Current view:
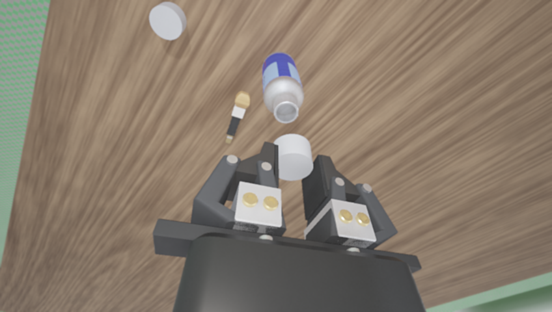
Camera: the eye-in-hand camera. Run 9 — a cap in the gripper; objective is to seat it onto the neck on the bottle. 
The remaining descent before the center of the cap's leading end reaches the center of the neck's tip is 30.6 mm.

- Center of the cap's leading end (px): [291, 148]
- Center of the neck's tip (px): [286, 113]
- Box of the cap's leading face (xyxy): [271, 133, 310, 161]
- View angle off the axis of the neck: 32 degrees

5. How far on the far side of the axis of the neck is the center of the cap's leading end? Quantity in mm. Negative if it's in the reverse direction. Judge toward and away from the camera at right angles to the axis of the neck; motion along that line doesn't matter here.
+4.9

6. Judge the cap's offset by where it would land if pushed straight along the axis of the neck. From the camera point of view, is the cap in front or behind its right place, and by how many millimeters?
Behind, 4.9 mm
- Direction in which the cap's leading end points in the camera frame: [0.00, -0.72, 0.70]

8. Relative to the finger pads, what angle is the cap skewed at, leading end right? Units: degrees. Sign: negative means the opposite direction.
0
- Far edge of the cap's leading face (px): [293, 161]
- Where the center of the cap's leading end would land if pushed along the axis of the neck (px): [286, 119]
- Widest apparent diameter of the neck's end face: 25 px
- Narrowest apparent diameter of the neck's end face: 21 px
